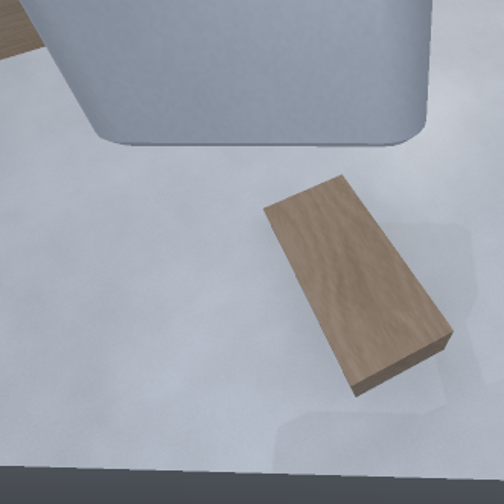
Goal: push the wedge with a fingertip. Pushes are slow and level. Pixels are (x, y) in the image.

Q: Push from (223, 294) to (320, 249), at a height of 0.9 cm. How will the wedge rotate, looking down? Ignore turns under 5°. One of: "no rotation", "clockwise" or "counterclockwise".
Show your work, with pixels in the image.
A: In the image, it goes mostly right.
The center of mass is at (360, 293).
The push's line passes above the center of mass.
Pushing right, above the center of mass, turns it clockwise.
Answer: clockwise
